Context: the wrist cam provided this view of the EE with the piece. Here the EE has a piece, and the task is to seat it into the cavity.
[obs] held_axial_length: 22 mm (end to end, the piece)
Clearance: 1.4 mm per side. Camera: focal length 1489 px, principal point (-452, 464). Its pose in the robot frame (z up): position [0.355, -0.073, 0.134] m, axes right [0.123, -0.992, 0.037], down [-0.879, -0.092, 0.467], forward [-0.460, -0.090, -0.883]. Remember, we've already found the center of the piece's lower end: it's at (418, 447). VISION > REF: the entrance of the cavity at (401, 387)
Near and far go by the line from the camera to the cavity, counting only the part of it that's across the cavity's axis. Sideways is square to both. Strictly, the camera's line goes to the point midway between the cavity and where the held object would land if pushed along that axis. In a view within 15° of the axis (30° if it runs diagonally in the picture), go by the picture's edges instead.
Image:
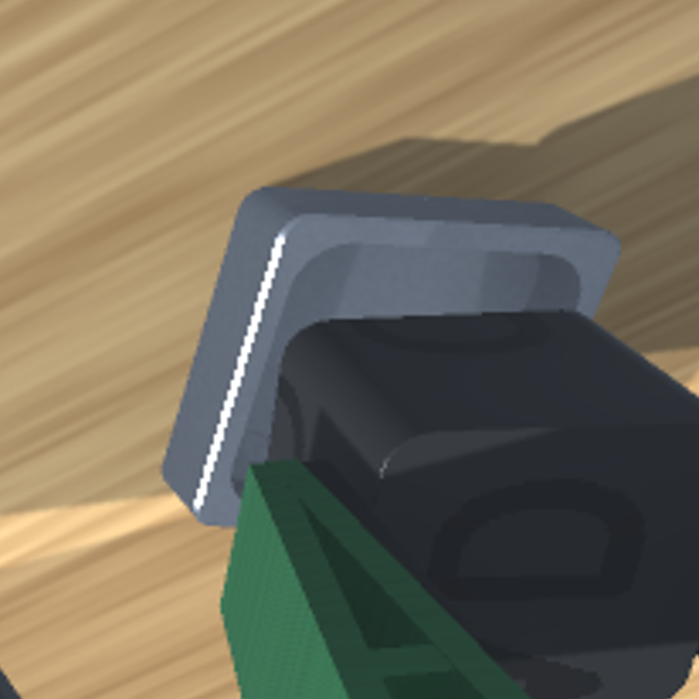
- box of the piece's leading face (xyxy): [250, 307, 606, 573]
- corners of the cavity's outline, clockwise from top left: (305, 240), (598, 256), (487, 519), (219, 507)
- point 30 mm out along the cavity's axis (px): (611, 551)
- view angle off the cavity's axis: 39.8°
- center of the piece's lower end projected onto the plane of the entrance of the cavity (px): (343, 385)
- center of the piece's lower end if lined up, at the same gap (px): (481, 449)

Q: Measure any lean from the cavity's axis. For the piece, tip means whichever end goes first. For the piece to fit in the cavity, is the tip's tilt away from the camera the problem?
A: Yes

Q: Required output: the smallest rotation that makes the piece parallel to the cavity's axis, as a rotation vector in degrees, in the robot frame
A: [8, 1, 0]

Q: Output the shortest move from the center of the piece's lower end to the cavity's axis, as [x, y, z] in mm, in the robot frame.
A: [0.4, -5.7, 0.0]

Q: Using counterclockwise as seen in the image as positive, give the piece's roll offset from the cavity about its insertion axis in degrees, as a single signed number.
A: 9.2

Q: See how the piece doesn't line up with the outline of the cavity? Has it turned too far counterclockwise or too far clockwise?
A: counterclockwise

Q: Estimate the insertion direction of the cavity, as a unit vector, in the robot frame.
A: [0.00, 0.00, -1.00]

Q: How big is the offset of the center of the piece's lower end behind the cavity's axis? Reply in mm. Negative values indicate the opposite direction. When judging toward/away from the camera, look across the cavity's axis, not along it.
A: -4.8
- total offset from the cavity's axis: 5.7 mm
